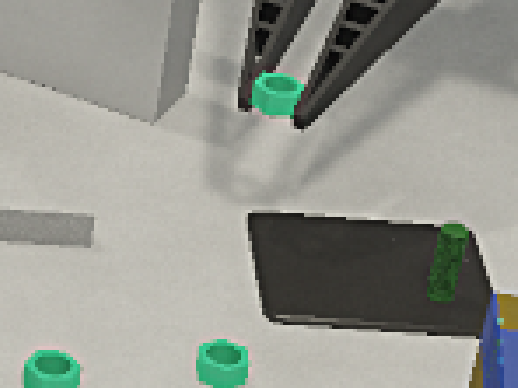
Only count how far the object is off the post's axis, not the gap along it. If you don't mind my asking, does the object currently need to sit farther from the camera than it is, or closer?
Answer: closer
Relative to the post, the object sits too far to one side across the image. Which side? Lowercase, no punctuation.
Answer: left
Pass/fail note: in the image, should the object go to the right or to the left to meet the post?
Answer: To the right
